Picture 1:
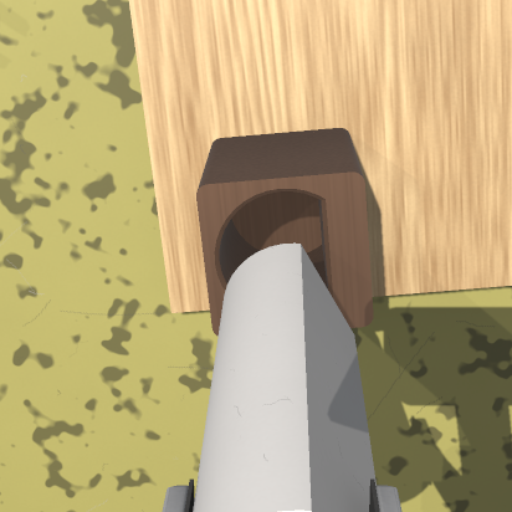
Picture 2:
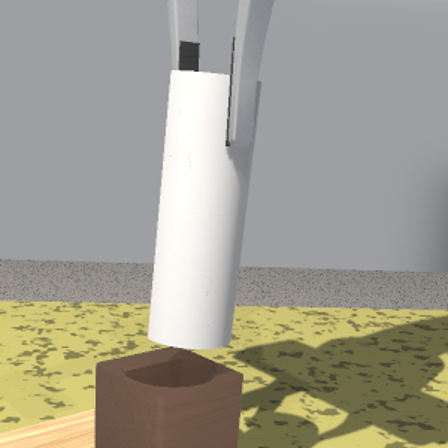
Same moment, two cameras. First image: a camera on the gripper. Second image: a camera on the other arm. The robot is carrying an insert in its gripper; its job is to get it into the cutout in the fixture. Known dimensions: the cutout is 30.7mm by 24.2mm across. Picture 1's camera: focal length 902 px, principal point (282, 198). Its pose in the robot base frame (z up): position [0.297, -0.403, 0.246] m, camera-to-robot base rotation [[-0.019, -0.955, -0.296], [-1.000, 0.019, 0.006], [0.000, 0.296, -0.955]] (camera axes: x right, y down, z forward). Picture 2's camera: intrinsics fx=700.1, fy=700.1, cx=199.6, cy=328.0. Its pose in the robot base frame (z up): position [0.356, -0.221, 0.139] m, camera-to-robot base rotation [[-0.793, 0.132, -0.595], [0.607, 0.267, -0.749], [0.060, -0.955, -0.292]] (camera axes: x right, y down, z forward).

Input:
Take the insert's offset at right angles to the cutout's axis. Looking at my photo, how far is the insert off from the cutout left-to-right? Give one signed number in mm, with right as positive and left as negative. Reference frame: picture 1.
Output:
+1.2 mm
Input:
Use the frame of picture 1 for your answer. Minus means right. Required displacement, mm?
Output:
1.2 mm
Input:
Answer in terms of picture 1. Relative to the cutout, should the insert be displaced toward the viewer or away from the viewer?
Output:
Toward the viewer
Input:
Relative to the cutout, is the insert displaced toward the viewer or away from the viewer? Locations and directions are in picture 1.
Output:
Away from the viewer
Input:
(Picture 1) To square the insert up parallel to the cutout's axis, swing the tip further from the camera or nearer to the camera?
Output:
further
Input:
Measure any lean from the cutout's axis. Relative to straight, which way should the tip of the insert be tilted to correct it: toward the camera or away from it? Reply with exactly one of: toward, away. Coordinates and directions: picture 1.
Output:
away
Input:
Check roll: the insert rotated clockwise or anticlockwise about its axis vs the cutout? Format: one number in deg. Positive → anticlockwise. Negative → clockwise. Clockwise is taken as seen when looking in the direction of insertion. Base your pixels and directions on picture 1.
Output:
24
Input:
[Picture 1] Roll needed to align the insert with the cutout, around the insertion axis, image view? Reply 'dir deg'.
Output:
cw 24
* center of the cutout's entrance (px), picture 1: (286, 257)
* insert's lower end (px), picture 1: (292, 307)
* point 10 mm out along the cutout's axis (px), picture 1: (286, 274)
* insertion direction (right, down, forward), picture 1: [0.00, -0.30, 0.96]
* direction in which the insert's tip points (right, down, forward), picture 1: [0.00, -0.34, 0.94]
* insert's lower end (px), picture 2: (187, 335)
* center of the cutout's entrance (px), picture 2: (169, 369)
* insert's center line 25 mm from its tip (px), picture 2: (194, 264)
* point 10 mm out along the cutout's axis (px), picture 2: (170, 341)
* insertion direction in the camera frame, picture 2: [-0.06, 0.95, 0.29]
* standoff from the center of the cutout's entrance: 10.6 mm
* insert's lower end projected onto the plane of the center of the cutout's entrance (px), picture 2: (185, 364)
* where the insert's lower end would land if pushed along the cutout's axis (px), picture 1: (292, 288)
